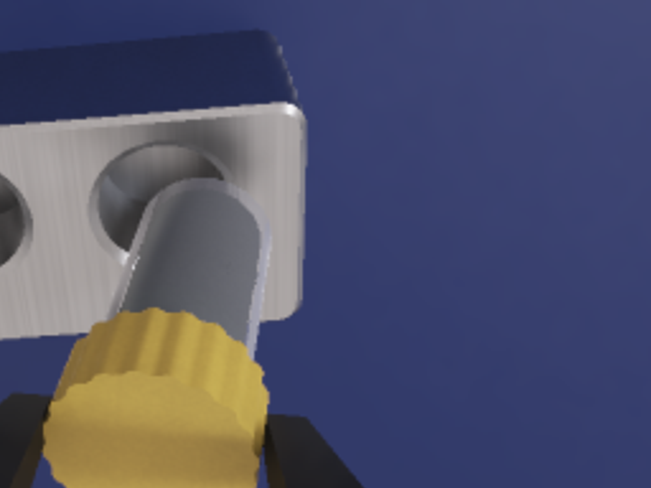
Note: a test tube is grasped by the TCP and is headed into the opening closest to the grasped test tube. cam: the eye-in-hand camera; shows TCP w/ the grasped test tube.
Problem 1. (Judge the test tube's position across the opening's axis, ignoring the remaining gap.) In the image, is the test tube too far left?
No
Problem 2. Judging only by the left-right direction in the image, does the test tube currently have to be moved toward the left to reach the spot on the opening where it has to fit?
Yes
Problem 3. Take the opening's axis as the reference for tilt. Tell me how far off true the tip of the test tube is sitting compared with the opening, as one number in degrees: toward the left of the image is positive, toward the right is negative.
-11°
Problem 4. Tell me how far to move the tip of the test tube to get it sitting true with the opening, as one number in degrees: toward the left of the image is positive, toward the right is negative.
11°
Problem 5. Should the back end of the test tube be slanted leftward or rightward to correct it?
It should be slanted rightward.
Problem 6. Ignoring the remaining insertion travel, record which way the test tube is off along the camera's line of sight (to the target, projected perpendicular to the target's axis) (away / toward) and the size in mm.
Toward, 2 mm
